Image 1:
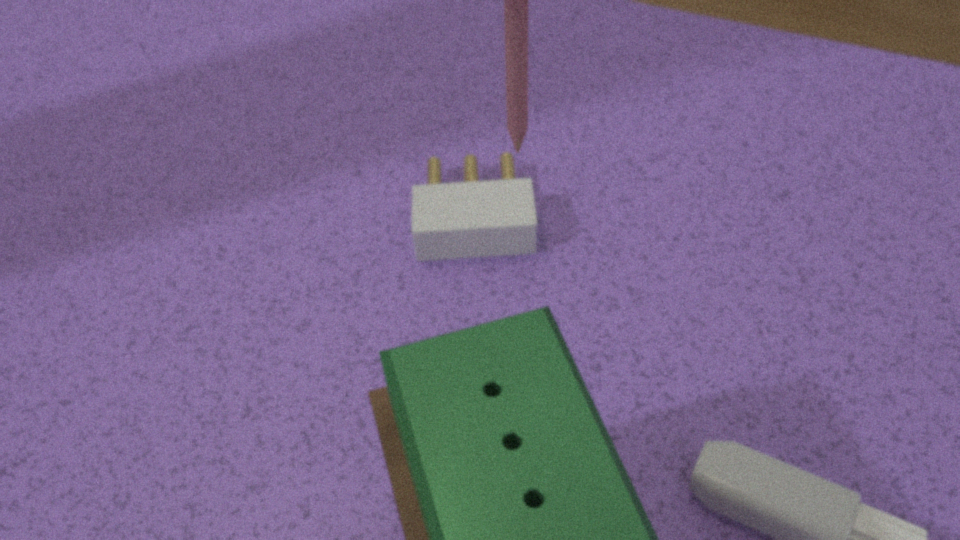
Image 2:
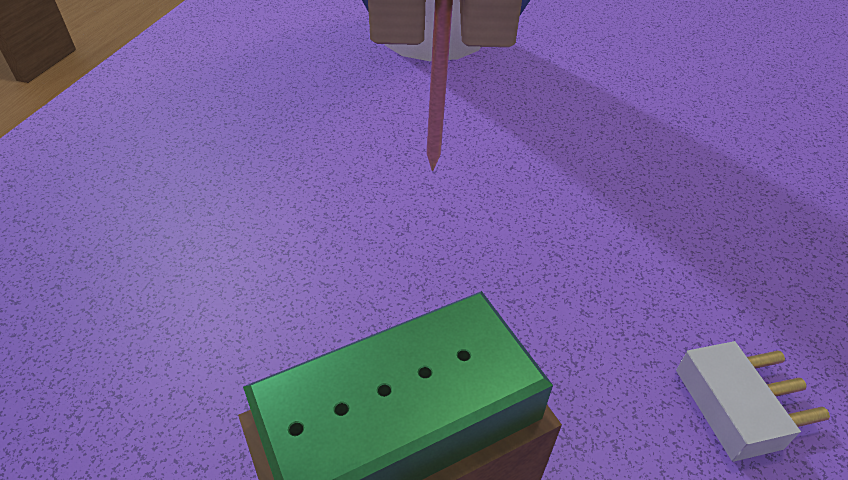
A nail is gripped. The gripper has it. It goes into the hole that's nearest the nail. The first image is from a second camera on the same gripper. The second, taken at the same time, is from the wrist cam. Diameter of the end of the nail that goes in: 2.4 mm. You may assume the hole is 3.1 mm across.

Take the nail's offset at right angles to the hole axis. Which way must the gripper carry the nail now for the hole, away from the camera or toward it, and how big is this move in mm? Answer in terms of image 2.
Away from the camera, 1.6 mm.

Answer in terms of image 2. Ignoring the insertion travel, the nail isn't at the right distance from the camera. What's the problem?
It's too close to the camera.

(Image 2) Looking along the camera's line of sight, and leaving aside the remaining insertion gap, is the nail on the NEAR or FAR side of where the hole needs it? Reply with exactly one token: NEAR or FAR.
NEAR
